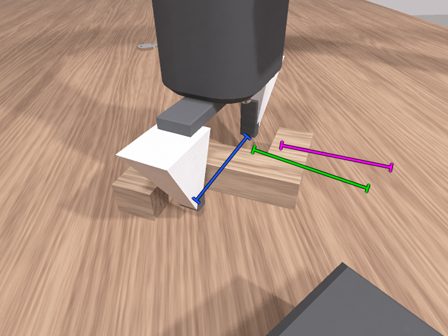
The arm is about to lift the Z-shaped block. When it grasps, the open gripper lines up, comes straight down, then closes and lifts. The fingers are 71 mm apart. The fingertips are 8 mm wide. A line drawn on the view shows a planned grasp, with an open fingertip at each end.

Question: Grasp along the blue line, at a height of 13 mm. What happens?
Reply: It's held firmly, and lifts cleanly.
